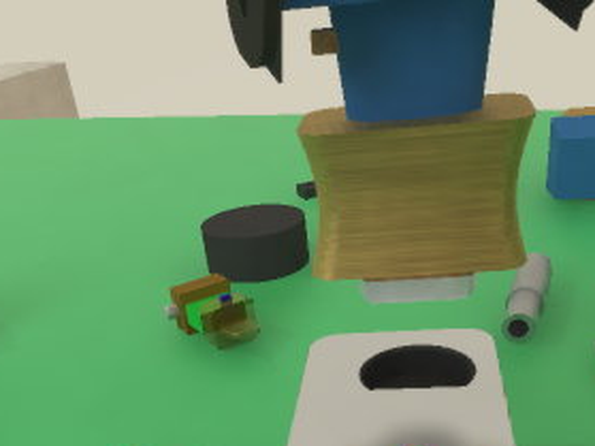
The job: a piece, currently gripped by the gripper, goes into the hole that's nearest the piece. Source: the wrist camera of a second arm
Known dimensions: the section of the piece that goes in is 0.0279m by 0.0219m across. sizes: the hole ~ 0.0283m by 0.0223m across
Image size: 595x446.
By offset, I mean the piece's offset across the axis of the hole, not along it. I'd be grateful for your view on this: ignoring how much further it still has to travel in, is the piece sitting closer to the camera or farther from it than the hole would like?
closer
